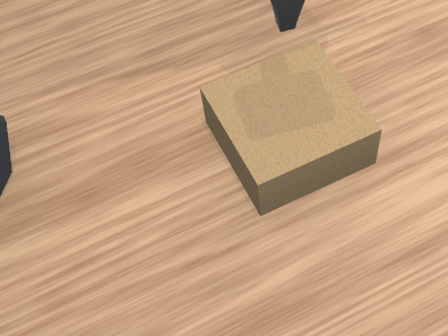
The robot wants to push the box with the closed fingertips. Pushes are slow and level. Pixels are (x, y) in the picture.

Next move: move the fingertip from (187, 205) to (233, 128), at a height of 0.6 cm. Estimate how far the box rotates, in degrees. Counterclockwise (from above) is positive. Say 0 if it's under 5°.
-23

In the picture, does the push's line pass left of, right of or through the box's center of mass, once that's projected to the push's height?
Left of it

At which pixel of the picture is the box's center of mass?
(288, 125)

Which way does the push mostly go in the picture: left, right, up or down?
up
